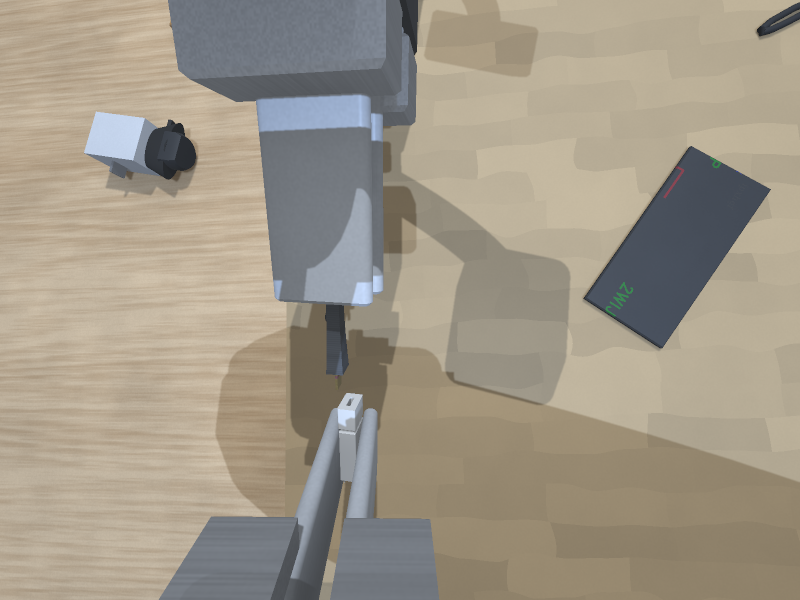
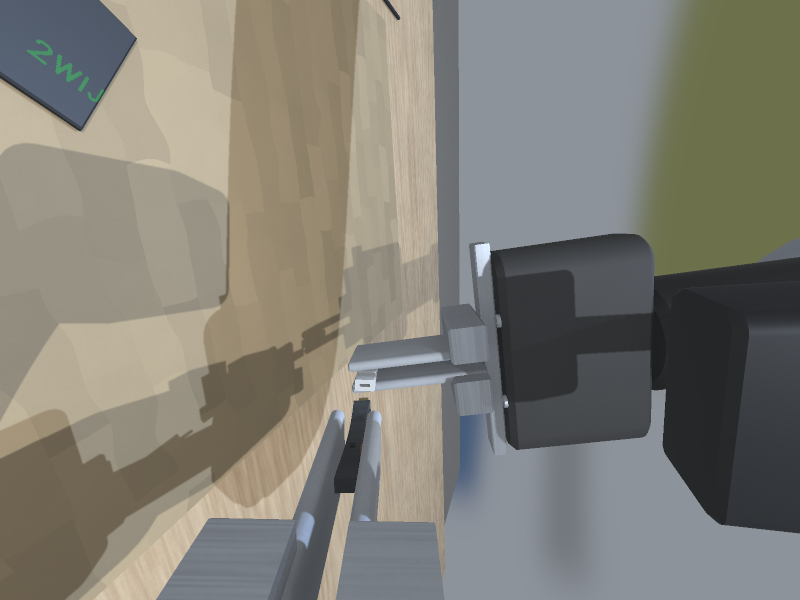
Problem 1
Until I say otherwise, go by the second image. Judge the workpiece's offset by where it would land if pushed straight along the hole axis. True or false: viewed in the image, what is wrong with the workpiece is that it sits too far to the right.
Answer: True
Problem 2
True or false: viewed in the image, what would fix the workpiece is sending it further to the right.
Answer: False
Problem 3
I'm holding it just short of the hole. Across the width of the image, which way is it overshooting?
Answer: To the right.
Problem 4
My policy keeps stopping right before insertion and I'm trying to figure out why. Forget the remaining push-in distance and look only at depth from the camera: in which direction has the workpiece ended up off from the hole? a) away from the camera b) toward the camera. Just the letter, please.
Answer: a
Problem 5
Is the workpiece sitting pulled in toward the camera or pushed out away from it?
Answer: Pushed out away from the camera, 3.1 mm.
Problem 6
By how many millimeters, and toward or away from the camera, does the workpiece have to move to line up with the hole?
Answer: 3.1 mm toward the camera.
